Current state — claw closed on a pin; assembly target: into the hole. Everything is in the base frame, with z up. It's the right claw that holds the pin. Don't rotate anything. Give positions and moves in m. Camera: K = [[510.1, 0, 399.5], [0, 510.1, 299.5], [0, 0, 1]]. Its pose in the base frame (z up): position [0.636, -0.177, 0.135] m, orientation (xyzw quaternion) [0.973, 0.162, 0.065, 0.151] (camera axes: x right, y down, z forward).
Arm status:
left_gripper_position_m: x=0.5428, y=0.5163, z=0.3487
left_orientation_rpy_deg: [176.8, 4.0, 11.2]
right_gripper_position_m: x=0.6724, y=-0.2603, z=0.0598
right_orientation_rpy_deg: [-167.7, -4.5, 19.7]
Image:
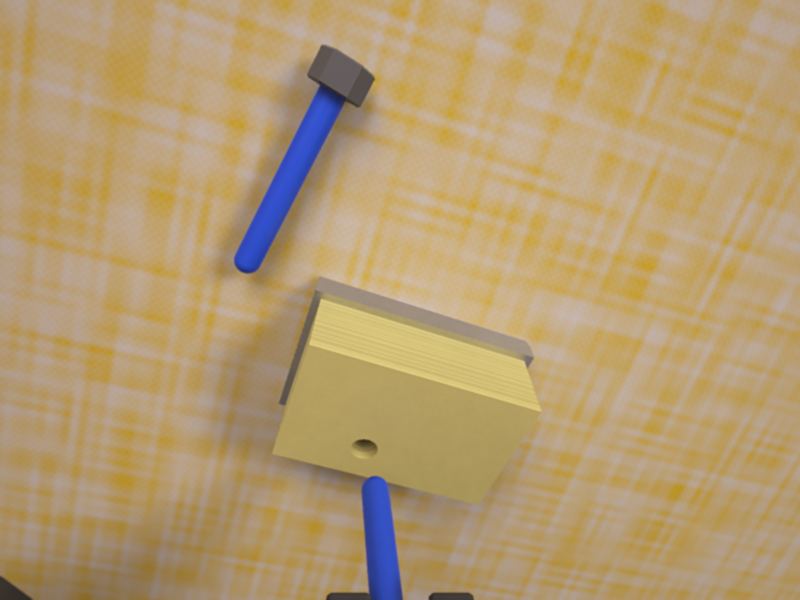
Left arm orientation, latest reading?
[176.8, 4.0, 11.2]

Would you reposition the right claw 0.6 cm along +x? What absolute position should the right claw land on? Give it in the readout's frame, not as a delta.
x=0.6784, y=-0.2603, z=0.0598
